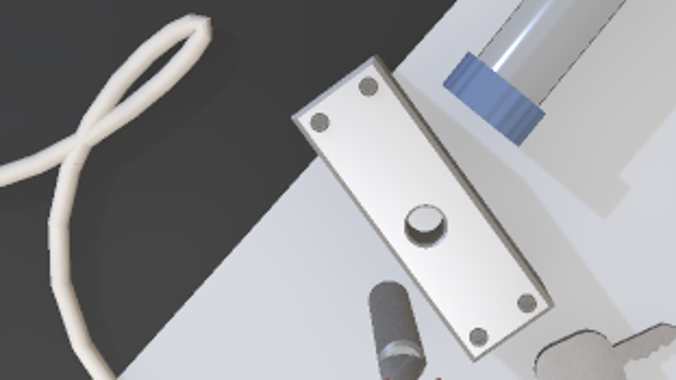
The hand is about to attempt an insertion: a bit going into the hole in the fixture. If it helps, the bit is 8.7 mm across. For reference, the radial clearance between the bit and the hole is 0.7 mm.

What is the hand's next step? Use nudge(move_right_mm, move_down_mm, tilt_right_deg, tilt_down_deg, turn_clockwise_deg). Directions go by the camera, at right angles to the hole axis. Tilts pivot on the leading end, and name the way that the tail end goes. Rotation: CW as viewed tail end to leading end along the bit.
nudge(8.8, -6.2, -5, -4, 0)
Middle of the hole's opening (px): (425, 226)
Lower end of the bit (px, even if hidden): (388, 299)
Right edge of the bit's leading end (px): (404, 298)
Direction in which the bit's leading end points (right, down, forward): [-0.06, -0.23, 0.97]

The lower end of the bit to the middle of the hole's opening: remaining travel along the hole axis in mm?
Can't tell exactly when looking along the axis: roughly 42 to 74 mm. A look from the side would settle it.
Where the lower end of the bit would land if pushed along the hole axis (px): (392, 249)
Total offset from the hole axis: 11 mm
